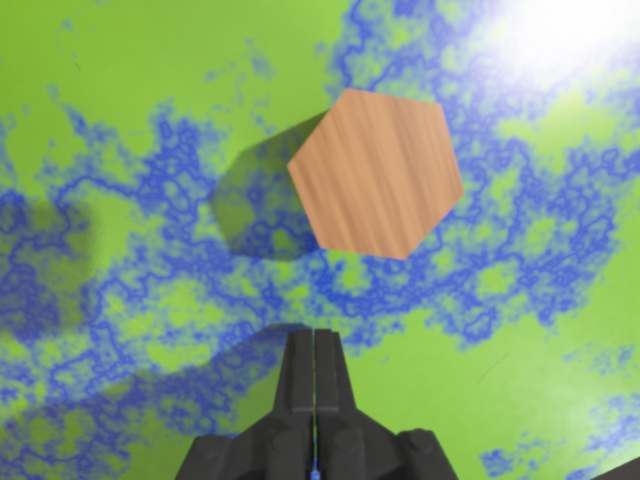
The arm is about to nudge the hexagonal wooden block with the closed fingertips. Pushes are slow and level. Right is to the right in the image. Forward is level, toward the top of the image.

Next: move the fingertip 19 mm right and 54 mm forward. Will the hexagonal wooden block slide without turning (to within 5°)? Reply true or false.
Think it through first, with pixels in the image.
The push goes from (313, 356) to (381, 180).
In the image, it goes mostly up.
The center of mass is at (364, 172). Projected to the push's height, it's at (359, 169).
The push's line passes right of the center of mass.
Pushing up, right of the center of mass, turns it counterclockwise.
Answer: false

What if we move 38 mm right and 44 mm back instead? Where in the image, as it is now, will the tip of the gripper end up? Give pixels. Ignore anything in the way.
(422, 464)

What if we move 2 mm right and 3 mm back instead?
(321, 365)
